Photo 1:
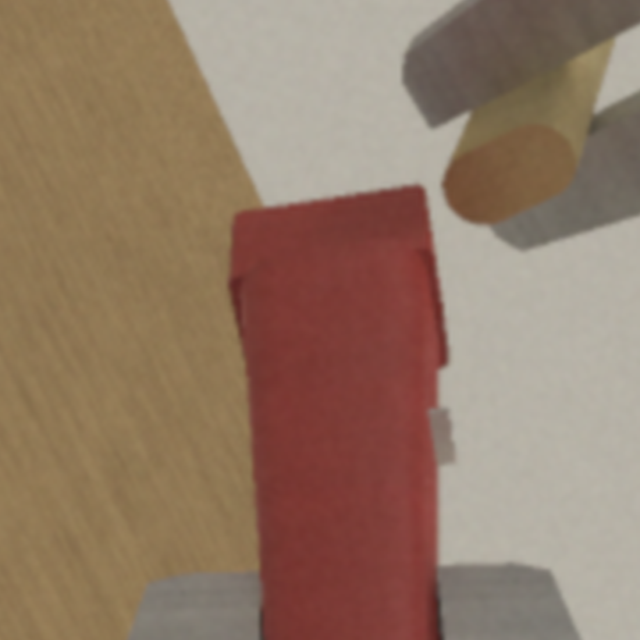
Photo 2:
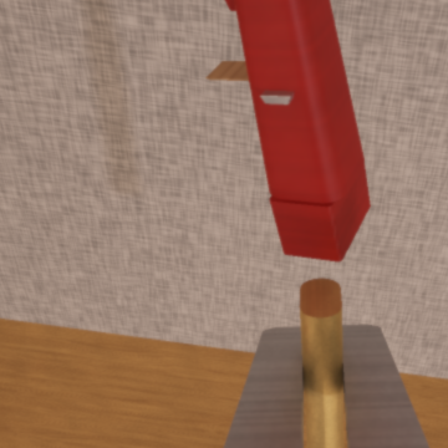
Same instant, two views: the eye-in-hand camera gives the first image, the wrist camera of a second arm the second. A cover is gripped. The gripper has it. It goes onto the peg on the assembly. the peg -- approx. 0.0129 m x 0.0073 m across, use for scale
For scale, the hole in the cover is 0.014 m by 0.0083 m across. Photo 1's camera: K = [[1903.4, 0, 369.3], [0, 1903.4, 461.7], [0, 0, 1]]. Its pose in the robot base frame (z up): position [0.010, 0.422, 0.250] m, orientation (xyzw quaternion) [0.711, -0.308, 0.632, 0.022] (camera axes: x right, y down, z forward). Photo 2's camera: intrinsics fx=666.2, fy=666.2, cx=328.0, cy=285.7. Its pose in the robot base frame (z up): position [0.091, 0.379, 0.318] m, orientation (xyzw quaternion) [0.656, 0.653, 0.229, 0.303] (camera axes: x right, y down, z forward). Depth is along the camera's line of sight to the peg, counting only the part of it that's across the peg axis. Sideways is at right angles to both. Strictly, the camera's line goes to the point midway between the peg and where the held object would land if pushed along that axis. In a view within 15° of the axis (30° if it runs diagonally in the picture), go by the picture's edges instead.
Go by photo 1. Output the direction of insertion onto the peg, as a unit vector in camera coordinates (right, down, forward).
[0.21, -0.53, 0.82]
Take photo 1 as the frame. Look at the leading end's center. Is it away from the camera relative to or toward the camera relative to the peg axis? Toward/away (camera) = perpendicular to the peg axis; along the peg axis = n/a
away
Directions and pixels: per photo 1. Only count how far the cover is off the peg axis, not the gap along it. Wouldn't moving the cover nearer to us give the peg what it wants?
Yes
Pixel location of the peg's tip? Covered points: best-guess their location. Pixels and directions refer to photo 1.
(508, 175)
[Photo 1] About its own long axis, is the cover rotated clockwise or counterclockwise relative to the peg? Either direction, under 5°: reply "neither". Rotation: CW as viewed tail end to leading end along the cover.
clockwise
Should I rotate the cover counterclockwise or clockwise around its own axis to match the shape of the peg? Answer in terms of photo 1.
counterclockwise
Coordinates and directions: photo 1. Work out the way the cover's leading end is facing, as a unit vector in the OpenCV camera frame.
[-0.03, -0.56, 0.83]
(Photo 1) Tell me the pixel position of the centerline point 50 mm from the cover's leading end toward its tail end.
(349, 594)
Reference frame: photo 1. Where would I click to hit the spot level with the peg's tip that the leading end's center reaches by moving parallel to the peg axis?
(351, 230)
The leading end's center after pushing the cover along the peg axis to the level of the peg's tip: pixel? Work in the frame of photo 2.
(328, 253)
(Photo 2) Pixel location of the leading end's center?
(328, 229)
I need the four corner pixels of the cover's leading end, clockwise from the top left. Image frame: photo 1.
(230, 210), (425, 180), (443, 296), (255, 325)
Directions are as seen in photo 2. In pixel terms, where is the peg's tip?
(320, 297)
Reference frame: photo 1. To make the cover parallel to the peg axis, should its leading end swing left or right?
right
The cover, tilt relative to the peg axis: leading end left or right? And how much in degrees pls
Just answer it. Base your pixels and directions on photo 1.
left, 13°
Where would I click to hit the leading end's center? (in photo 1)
(338, 254)
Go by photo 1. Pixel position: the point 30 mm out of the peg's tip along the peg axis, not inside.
(447, 336)
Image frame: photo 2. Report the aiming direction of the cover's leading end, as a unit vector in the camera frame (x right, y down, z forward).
[0.16, 0.72, 0.67]
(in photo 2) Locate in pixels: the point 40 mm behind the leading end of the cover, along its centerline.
(286, 22)
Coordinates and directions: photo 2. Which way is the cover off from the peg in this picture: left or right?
right
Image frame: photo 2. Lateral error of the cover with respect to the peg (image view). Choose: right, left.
Right
